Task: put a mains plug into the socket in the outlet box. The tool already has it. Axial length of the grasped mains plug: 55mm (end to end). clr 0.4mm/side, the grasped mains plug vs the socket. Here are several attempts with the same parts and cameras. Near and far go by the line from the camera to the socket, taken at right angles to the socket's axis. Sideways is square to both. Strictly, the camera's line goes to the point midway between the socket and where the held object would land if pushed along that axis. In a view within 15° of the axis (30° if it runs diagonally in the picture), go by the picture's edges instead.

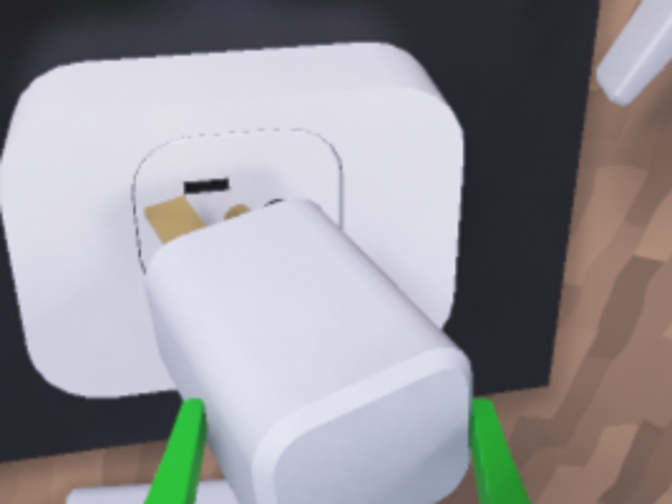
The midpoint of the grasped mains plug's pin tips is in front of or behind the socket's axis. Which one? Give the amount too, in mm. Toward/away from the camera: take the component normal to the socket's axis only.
In front, 0.7 mm

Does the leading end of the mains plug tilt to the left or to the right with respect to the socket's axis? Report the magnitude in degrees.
Left, 17.2 degrees

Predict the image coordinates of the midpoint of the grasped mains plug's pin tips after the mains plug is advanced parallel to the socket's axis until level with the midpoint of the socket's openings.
(200, 219)

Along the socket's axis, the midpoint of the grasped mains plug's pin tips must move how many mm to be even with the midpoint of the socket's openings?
2.4 mm

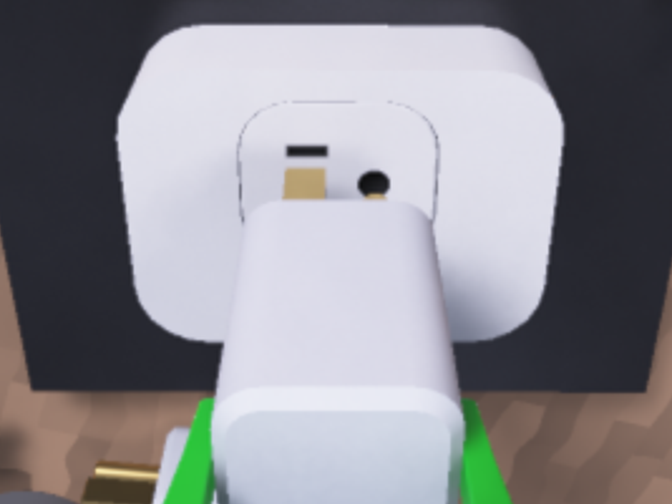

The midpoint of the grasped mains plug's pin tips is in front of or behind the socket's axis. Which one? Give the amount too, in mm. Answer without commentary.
0.0 mm

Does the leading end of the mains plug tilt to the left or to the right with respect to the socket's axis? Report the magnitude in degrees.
0.0 degrees

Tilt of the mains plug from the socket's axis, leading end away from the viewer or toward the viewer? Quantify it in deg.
0.0 degrees

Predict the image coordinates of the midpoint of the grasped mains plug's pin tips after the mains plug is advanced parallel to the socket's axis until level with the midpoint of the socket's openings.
(338, 184)

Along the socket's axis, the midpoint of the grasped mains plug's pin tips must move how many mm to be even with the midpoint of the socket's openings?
6.2 mm

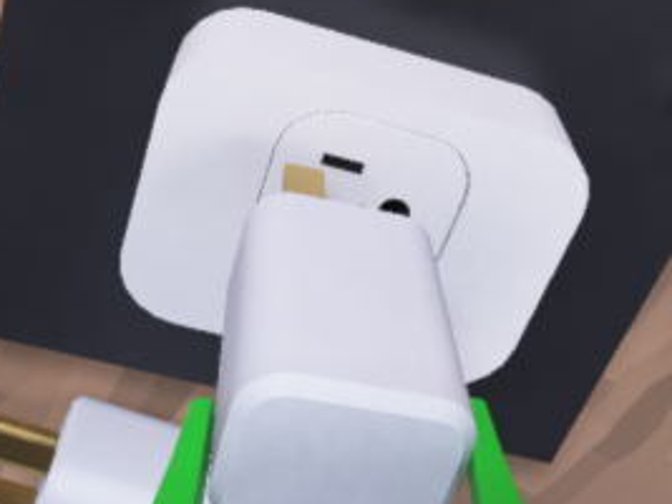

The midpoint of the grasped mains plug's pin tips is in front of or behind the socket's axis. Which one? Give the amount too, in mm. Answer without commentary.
In front, 2.0 mm

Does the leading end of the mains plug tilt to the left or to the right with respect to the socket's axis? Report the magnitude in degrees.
Left, 2.2 degrees

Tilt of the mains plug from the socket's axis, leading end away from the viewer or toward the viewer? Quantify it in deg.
Away, 0.8 degrees

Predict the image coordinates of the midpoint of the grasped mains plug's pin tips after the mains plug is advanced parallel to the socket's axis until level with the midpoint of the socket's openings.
(324, 194)

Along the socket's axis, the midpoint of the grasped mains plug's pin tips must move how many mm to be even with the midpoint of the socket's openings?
4.5 mm

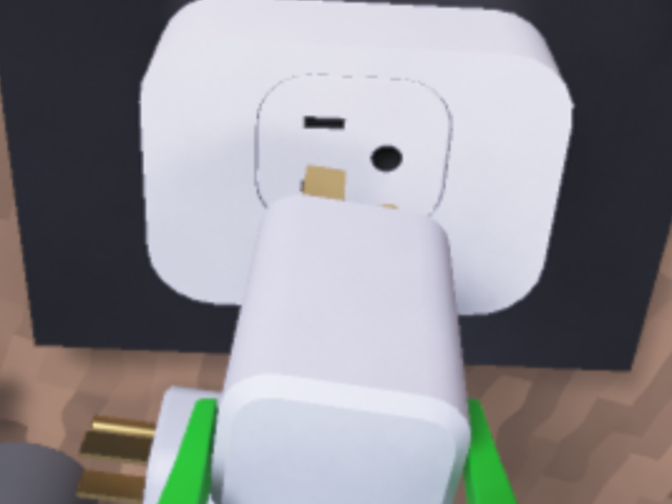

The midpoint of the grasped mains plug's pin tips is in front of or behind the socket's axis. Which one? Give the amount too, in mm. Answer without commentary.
Behind, 2.2 mm

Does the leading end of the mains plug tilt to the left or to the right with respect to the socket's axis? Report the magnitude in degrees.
Right, 2.2 degrees

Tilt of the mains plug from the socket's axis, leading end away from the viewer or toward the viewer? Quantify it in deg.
Away, 2.6 degrees

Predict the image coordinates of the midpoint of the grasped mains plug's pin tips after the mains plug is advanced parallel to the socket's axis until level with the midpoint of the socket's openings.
(351, 167)

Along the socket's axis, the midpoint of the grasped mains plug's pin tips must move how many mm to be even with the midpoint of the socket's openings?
12.5 mm

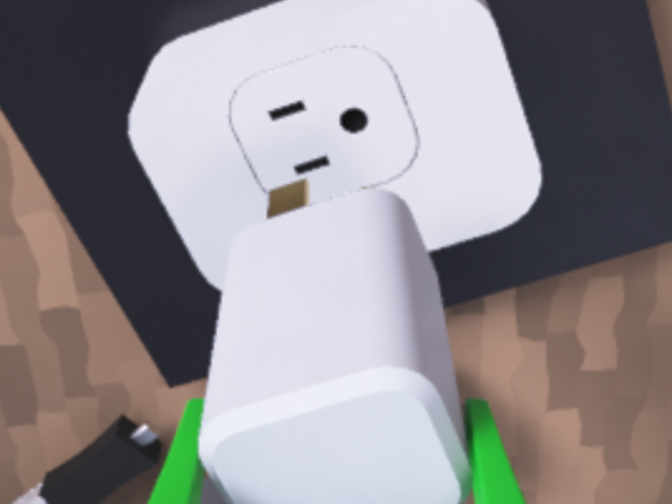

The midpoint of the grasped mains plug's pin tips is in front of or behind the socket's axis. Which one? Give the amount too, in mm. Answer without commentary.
In front, 1.9 mm

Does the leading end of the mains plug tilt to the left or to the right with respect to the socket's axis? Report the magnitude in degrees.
Left, 0.7 degrees

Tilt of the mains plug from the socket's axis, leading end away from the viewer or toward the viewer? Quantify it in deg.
Away, 1.0 degrees

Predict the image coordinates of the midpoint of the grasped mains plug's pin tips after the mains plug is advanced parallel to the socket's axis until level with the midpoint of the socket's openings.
(334, 121)

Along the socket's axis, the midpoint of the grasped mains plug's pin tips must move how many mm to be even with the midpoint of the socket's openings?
30.0 mm

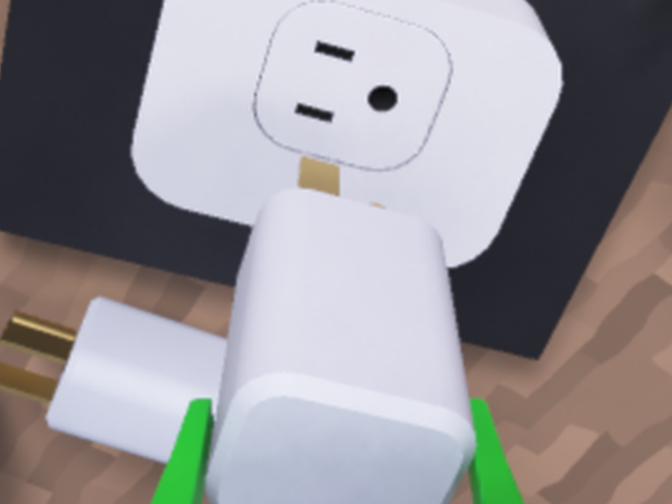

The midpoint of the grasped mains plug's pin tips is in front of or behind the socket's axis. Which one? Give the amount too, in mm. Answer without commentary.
Behind, 8.1 mm

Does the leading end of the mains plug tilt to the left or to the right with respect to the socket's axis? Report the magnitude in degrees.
Left, 0.1 degrees

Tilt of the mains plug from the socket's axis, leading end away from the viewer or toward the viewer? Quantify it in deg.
Away, 0.1 degrees

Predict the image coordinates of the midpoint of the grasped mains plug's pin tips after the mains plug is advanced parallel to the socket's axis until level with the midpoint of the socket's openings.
(339, 129)

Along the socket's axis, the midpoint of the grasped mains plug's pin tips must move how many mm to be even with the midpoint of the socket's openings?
25.3 mm

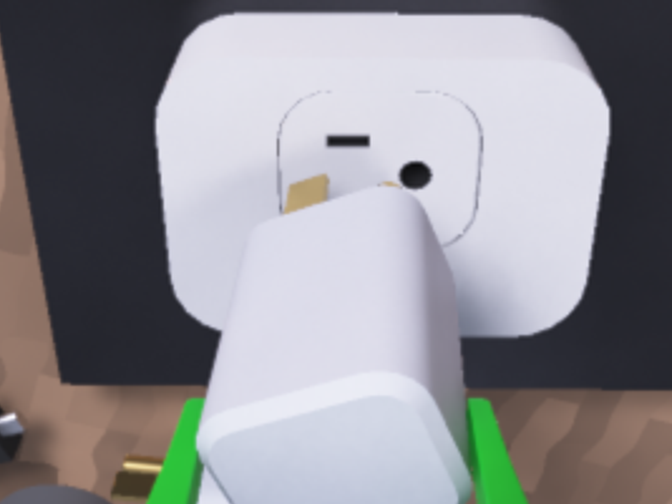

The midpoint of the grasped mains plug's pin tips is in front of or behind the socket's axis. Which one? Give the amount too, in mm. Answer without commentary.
Behind, 2.3 mm

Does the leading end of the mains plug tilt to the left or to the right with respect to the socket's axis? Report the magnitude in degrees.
Right, 2.5 degrees

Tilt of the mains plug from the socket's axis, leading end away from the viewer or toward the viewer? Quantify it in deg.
Toward, 0.2 degrees

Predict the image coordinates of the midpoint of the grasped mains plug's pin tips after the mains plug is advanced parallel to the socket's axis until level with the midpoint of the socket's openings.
(354, 187)

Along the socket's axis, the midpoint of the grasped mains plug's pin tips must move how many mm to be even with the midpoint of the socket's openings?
4.7 mm

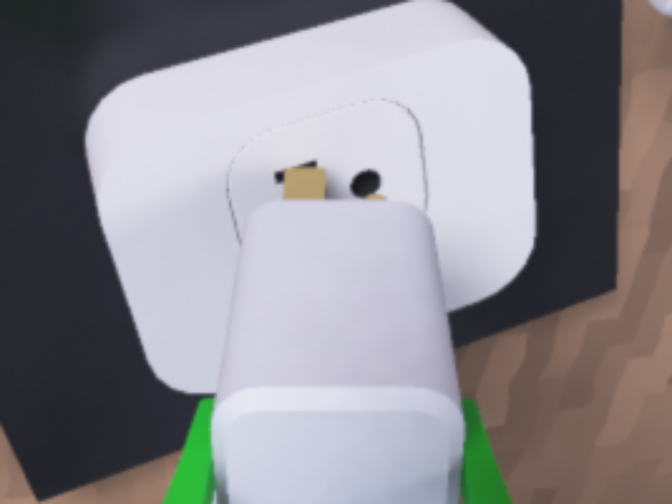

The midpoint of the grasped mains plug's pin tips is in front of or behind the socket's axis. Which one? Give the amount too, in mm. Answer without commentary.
Behind, 0.1 mm

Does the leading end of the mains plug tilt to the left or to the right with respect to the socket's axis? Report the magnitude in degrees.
Right, 16.5 degrees

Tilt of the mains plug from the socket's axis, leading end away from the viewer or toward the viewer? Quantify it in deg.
Away, 9.5 degrees

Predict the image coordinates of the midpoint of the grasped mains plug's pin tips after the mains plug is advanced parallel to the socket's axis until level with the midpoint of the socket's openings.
(332, 195)

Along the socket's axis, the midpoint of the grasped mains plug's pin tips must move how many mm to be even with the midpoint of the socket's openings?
2.8 mm
